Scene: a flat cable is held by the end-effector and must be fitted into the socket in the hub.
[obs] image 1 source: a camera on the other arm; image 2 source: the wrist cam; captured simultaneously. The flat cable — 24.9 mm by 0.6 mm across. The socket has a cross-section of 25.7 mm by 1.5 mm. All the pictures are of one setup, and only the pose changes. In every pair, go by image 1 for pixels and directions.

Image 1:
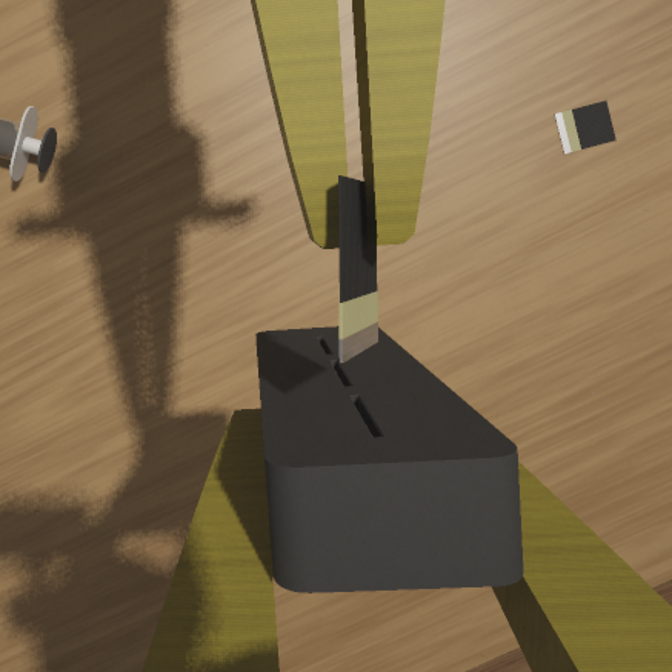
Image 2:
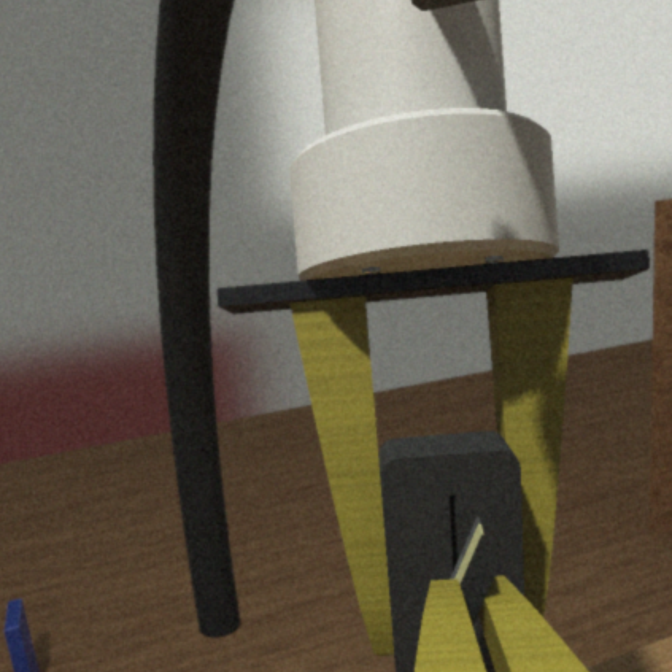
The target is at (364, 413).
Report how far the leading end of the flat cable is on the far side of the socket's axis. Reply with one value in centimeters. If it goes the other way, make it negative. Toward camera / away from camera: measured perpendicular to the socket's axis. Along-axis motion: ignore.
0.0
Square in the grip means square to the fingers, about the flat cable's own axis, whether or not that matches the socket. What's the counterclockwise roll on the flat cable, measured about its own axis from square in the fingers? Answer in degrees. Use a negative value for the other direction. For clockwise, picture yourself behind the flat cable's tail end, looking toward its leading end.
-24
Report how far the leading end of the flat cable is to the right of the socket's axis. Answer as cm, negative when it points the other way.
0.0
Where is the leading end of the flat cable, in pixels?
(360, 351)

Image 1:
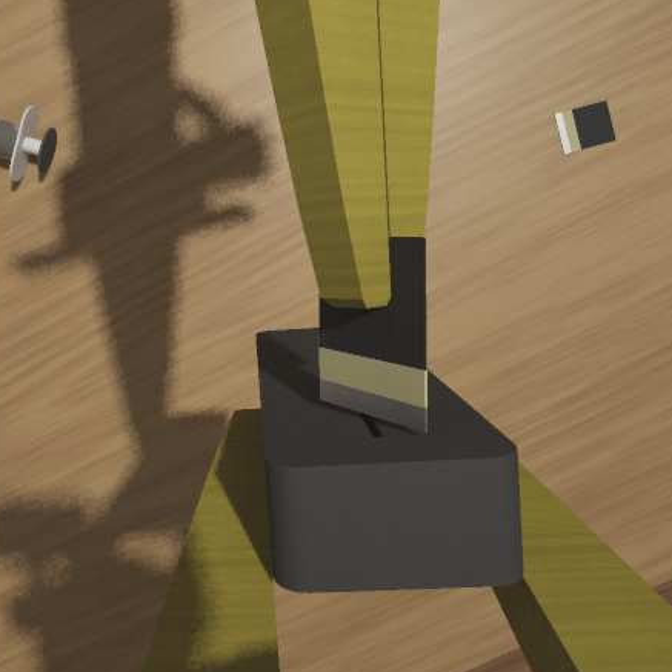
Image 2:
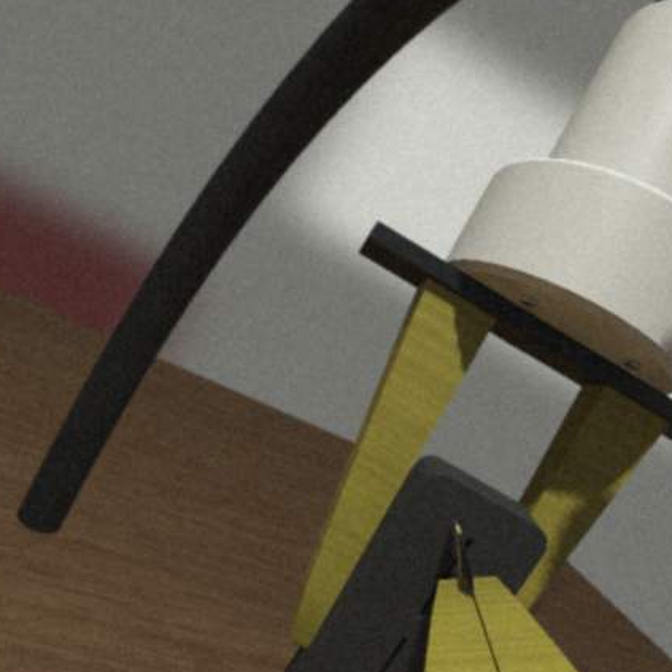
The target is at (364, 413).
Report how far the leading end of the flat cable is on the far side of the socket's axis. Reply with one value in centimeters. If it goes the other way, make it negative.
-0.6
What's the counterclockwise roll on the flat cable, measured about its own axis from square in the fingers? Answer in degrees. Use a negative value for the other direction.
0
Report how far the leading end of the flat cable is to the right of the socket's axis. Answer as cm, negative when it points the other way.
+0.1
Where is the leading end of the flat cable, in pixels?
(369, 414)

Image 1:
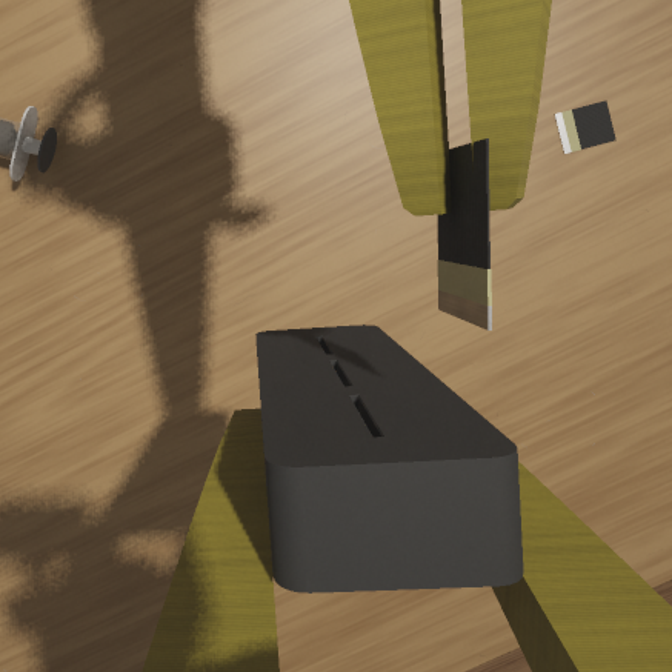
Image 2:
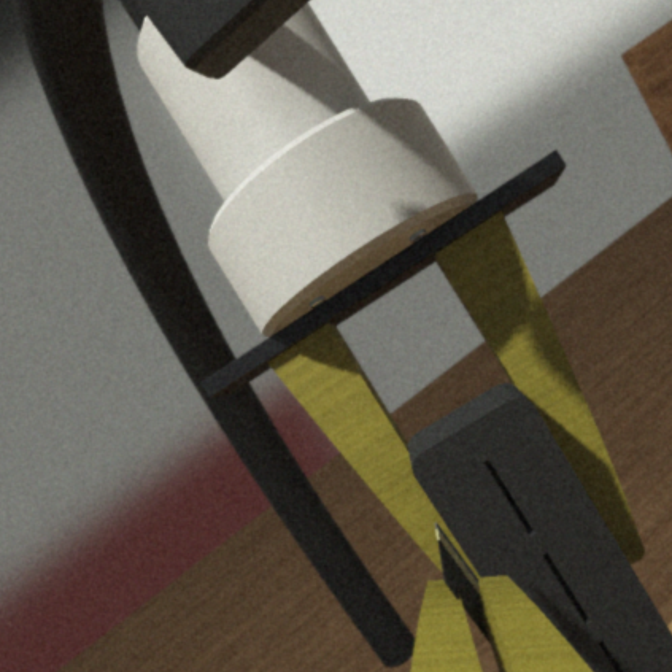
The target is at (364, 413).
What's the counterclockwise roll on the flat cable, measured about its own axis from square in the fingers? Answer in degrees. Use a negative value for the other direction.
+31
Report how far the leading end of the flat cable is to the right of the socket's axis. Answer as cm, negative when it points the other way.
+1.8
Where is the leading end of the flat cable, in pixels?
(462, 319)
